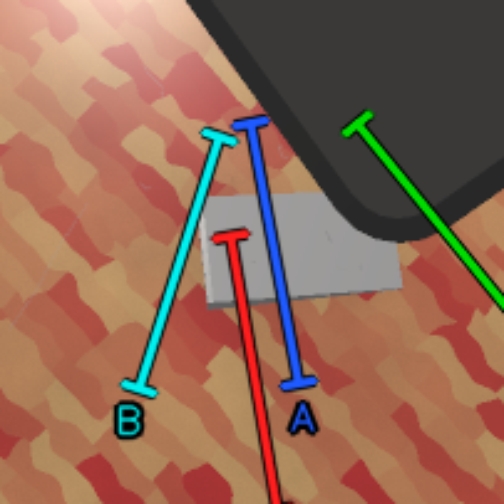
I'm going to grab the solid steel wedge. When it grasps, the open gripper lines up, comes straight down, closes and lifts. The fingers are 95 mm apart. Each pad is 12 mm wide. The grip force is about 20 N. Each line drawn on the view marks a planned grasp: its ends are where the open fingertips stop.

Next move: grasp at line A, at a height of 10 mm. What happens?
It's held firmly, and lifts cleanly.
